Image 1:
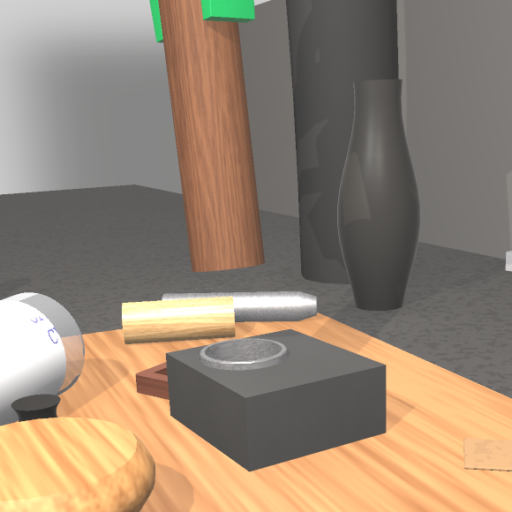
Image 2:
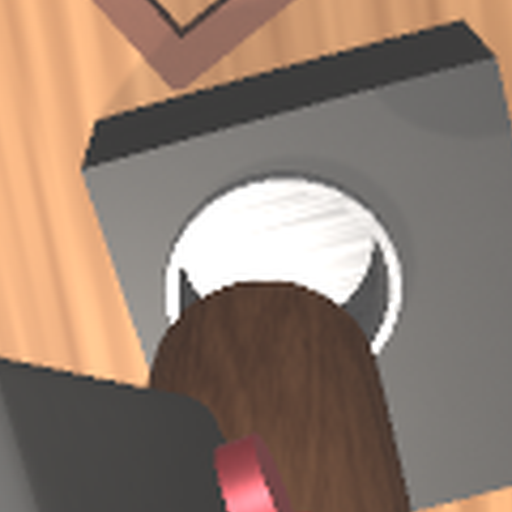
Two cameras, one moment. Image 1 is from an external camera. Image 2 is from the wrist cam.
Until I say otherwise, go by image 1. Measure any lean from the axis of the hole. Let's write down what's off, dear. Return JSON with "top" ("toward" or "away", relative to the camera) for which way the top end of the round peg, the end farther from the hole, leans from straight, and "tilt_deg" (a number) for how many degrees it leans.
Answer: {"top": "away", "tilt_deg": 7}
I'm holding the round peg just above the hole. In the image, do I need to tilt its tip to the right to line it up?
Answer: No
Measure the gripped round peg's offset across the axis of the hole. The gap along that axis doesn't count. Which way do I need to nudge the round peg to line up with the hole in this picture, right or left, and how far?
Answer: Right, 4.2 mm
